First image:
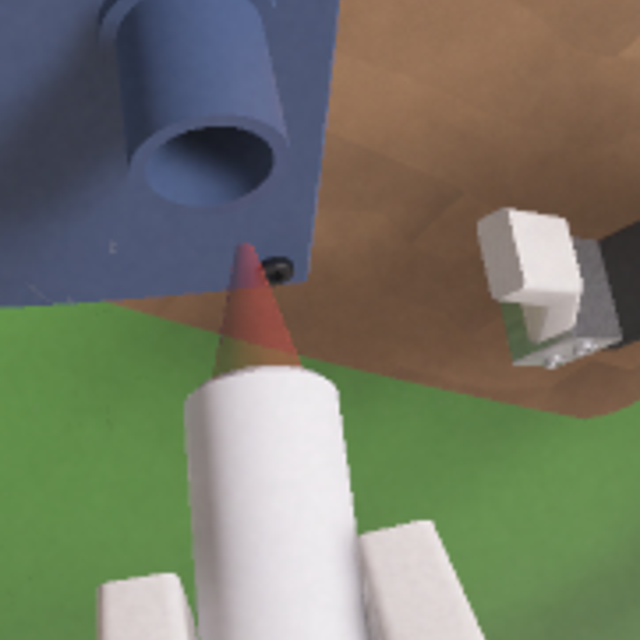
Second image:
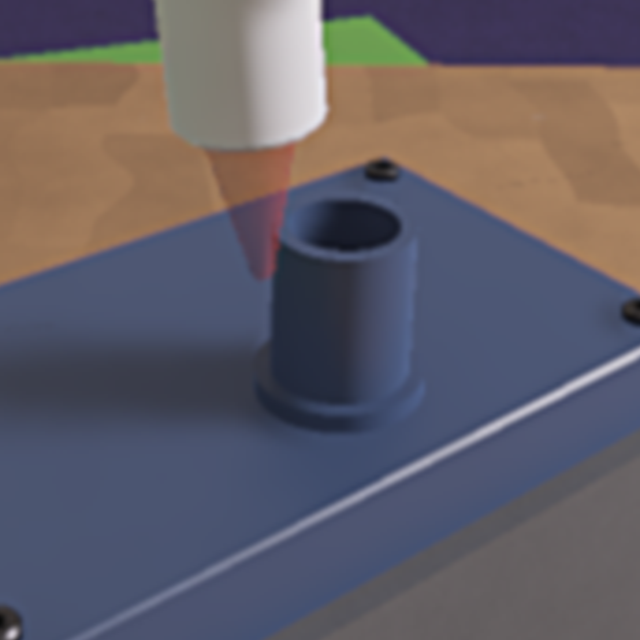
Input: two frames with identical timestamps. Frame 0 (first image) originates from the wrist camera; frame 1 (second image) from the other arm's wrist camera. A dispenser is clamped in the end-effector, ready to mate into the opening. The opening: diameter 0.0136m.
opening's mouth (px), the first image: (210, 167)
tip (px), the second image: (261, 275)
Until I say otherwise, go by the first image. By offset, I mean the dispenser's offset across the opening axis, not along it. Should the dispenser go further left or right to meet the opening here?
left
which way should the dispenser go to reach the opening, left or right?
left
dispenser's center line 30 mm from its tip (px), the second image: (239, 21)
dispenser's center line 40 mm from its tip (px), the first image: (278, 581)
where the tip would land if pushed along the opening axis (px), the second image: (261, 277)
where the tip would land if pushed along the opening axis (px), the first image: (244, 246)
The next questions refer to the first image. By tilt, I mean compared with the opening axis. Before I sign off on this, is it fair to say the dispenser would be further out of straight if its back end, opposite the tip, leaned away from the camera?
Yes
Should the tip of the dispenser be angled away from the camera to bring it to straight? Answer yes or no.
yes
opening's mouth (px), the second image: (345, 224)
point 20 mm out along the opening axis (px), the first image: (235, 326)
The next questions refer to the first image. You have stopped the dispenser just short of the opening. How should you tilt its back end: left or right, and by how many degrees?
Right, 3°
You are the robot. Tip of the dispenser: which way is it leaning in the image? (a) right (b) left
a
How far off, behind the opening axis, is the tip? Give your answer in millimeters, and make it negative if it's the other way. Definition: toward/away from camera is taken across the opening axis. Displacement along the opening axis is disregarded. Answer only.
16
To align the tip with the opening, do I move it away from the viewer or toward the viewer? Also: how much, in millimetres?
toward, 16 mm
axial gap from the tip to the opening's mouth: 0 mm
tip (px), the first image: (244, 248)
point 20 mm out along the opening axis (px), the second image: (351, 67)
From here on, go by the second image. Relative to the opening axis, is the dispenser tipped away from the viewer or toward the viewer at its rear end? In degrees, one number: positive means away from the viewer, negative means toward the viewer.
-1
